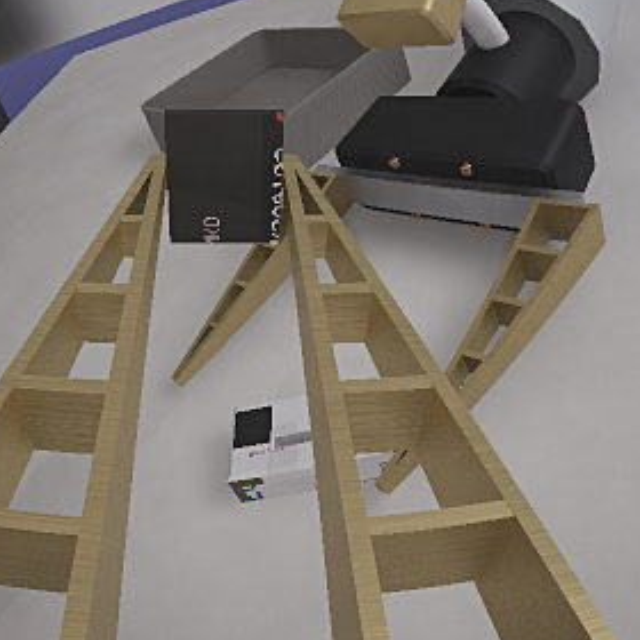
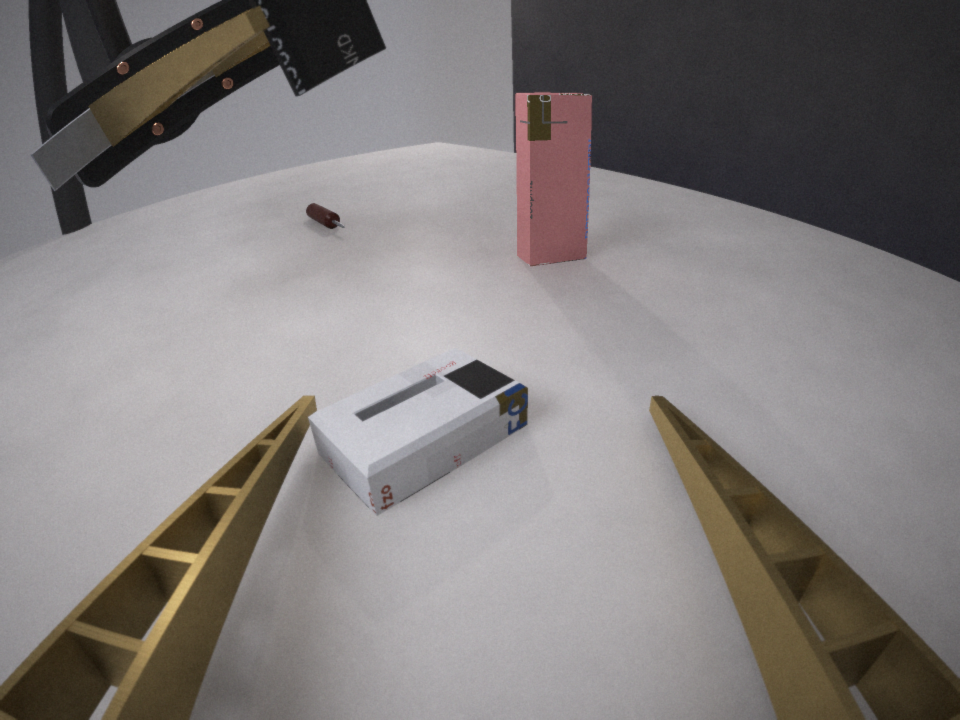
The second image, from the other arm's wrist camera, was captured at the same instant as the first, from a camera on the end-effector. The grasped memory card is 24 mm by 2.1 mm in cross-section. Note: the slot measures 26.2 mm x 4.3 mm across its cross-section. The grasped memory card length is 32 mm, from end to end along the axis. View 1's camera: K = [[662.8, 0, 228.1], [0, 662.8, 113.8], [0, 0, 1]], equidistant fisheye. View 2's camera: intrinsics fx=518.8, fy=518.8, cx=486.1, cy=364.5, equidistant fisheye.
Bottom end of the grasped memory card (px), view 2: (342, 70)
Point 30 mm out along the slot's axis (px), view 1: (284, 371)
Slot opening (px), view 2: (401, 396)
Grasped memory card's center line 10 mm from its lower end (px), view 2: (324, 30)
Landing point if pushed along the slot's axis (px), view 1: (322, 448)
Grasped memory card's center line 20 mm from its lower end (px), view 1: (224, 163)
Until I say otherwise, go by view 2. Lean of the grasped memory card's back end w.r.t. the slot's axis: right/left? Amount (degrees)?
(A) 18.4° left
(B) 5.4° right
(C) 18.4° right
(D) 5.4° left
A
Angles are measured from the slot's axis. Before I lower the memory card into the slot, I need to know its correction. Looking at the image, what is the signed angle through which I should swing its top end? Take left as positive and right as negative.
-18.4°
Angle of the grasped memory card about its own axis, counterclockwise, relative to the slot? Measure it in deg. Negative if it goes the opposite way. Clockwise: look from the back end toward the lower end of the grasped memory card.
4.3
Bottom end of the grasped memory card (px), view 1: (224, 241)
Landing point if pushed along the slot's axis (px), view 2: (381, 389)
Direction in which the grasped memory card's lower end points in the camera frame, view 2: [0.29, 0.66, 0.69]
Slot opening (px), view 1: (314, 434)
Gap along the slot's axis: 0.0805 m
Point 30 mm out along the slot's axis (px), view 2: (386, 289)
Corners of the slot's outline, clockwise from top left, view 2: (354, 413), (435, 373), (445, 379), (362, 420)
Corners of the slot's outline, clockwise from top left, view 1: (273, 437), (356, 419), (357, 430), (273, 447)
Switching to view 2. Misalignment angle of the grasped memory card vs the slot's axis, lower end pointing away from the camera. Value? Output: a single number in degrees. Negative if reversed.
10.4
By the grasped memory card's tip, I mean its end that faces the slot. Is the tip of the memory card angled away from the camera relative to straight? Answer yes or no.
yes
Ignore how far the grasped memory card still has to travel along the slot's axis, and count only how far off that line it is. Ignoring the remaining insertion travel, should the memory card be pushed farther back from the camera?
No.
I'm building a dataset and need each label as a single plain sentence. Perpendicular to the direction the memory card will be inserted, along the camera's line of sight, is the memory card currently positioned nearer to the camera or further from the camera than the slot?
It is positioned further from the camera.
